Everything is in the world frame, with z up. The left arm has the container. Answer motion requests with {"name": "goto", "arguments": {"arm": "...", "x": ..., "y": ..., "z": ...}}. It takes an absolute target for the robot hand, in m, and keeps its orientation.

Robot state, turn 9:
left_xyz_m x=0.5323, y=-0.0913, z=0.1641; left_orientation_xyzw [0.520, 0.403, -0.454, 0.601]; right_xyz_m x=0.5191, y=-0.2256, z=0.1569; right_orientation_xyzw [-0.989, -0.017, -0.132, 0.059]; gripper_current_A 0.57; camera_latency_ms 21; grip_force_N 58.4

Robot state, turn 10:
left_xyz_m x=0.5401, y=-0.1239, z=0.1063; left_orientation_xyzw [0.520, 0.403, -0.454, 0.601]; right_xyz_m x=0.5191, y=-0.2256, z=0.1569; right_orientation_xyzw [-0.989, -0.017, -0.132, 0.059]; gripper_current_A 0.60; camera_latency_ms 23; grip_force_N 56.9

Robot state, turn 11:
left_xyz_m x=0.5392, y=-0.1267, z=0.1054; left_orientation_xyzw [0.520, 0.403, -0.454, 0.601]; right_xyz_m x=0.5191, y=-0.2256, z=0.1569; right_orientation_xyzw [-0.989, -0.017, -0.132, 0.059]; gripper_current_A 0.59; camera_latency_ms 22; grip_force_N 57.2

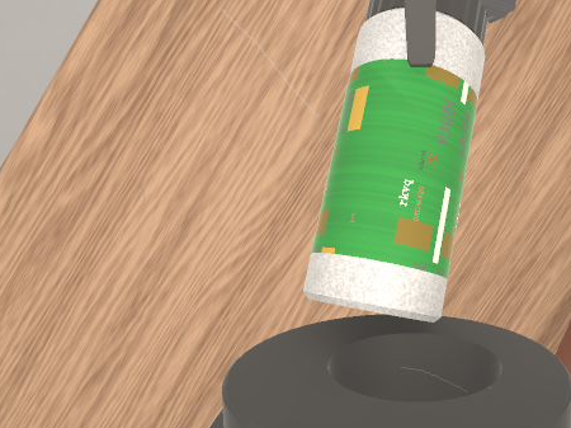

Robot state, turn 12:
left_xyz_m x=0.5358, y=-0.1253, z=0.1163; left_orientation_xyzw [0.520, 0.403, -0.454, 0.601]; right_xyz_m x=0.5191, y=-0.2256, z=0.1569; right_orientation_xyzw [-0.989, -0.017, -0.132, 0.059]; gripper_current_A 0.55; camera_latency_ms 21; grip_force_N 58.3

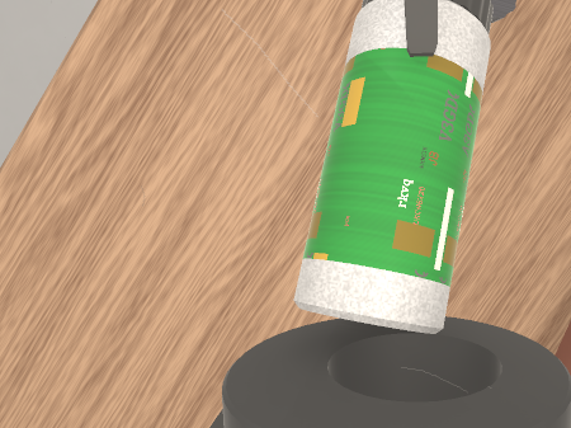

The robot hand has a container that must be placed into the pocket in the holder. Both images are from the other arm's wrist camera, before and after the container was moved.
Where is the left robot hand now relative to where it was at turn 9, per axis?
x=0.0035, y=-0.0340, z=-0.0478

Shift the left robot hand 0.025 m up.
{"name": "goto", "arguments": {"arm": "left", "x": 0.5358, "y": -0.1253, "z": 0.1413}}
